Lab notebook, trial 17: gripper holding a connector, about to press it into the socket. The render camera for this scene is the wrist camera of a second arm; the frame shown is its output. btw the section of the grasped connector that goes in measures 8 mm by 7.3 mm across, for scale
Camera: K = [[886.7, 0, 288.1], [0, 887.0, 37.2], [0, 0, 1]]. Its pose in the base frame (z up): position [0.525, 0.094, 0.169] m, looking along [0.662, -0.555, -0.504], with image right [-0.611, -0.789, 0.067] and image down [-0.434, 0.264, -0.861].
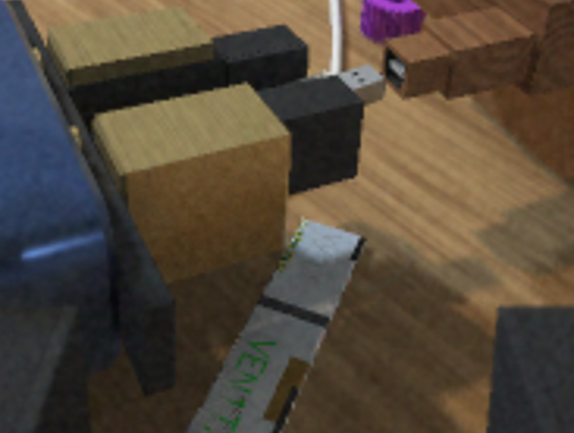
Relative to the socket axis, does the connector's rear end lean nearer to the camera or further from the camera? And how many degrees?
Hard to tell from this view: probably between 0° and 29° further. I'd look again from closer, or from another side.
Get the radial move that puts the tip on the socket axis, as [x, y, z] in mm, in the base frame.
[2.7, -0.6, 0.8]
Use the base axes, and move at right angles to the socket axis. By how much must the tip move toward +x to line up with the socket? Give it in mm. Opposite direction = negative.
3
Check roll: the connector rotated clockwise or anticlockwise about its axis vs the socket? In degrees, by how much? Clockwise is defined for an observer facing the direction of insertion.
Can't tell exactly from this view: somewhere between 37° clockwise and 10° anticlockwise. I'd look again from closer, or from another side.
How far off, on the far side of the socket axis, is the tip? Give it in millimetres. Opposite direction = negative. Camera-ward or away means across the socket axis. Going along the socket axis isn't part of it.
-2
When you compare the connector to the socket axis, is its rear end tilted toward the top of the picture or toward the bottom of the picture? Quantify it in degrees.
Unclear from this view: probably between 5° up and 24° down. I'd look again from closer, or from another side.
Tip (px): (377, 82)
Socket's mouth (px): (394, 69)
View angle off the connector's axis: 65°
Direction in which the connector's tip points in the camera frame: [0.89, -0.29, 0.35]
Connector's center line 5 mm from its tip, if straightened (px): (360, 86)
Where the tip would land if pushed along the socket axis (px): (399, 77)
